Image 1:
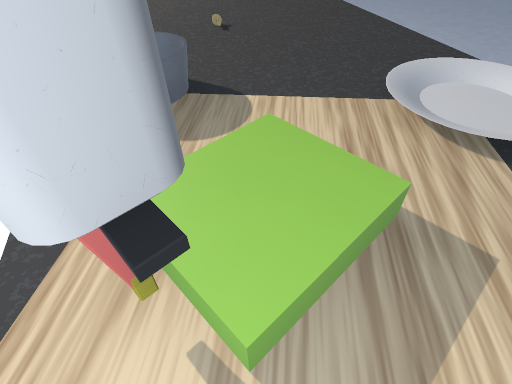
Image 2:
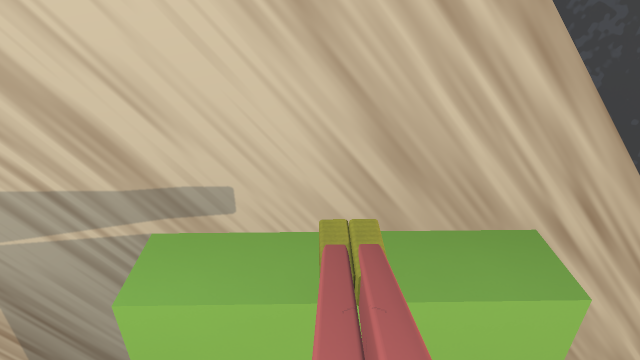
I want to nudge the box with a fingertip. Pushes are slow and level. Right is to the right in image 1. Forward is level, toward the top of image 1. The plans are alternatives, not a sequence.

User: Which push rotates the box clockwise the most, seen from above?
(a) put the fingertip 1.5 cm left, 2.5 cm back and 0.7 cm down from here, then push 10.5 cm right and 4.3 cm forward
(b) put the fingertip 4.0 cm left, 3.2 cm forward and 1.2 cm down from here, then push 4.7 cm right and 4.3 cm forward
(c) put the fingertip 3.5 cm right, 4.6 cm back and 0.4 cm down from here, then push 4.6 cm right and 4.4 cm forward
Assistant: (b)
